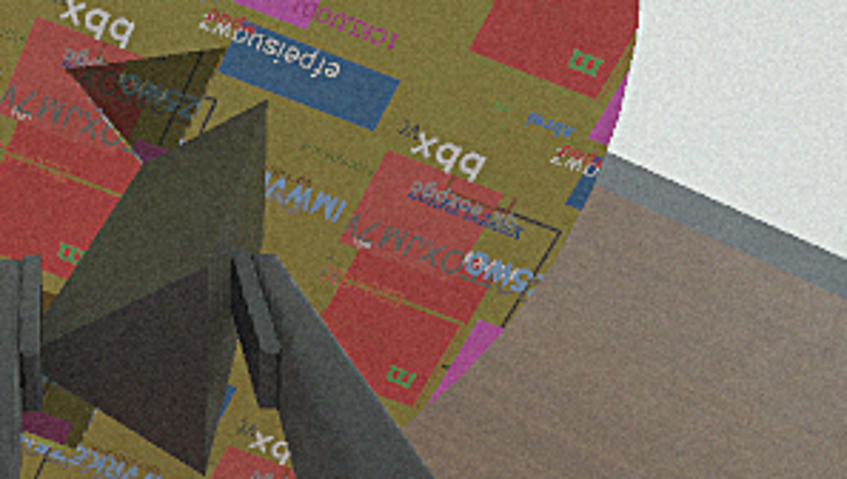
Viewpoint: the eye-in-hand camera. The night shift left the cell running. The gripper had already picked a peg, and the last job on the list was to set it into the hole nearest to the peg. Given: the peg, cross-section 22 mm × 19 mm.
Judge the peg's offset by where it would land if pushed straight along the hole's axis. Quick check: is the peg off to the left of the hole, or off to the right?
It's off to the right.
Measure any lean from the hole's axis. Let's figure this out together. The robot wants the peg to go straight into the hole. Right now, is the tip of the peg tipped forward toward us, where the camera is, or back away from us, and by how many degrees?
Back away from us, 11 degrees.
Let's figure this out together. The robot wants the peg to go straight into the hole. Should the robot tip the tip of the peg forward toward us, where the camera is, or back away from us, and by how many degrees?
Forward toward us, 11 degrees.
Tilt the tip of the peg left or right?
Left
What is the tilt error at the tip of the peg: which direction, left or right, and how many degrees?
Right, 9°
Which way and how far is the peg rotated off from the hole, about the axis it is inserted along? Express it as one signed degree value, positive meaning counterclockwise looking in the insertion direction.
+23°
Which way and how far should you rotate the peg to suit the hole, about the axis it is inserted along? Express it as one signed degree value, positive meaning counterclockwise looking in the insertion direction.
-23°
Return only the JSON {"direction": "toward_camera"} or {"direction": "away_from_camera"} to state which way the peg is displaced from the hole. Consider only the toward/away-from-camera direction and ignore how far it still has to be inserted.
{"direction": "away_from_camera"}
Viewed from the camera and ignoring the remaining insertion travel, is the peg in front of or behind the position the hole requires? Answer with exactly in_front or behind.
behind
